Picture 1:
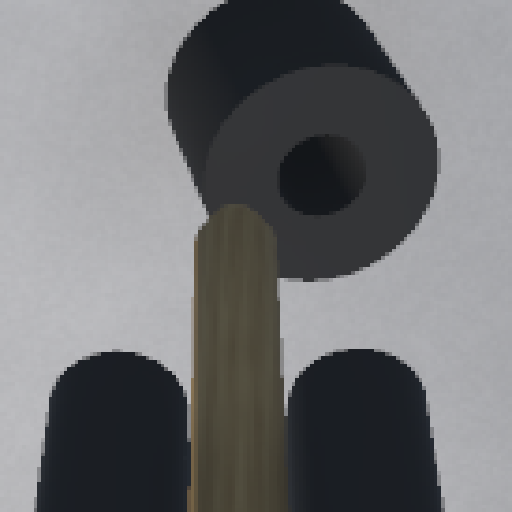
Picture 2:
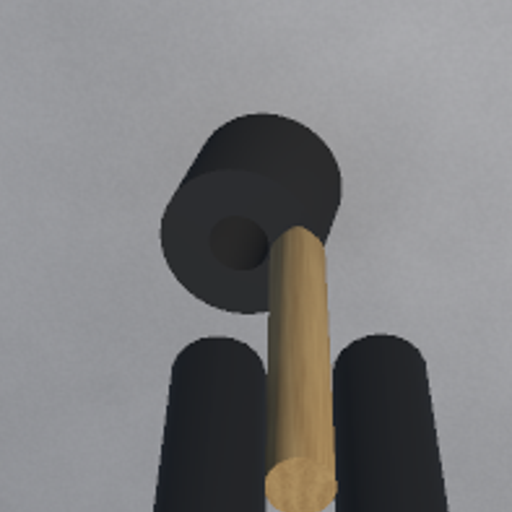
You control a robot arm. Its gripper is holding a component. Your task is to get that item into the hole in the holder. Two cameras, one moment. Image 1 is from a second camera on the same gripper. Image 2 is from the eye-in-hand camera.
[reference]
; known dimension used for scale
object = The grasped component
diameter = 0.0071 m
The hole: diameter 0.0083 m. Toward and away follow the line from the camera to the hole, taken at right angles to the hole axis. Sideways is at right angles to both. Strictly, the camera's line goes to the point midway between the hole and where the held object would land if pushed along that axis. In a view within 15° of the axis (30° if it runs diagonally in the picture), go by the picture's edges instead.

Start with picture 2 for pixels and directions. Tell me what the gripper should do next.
Tilt the component's back end 10 deg left and 4 deg away from the camera, pivoting on its tip. Move the component 0.007 m left and 0.006 m away from the camera. Then guide it straight in.

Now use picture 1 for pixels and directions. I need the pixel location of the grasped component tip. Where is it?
(235, 223)

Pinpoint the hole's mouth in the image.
(322, 175)

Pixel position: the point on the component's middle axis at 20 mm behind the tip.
(236, 339)

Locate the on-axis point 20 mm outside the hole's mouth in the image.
(379, 282)

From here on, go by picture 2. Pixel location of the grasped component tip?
(297, 240)

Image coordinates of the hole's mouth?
(238, 243)

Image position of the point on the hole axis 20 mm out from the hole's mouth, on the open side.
(202, 318)

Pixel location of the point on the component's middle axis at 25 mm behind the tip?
(298, 340)

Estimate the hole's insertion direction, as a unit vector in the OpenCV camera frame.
[0.18, -0.42, 0.89]

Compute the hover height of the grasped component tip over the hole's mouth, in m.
0.003 m

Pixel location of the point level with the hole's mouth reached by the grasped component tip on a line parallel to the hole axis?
(300, 231)

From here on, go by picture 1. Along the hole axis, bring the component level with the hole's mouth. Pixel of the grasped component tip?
(229, 210)
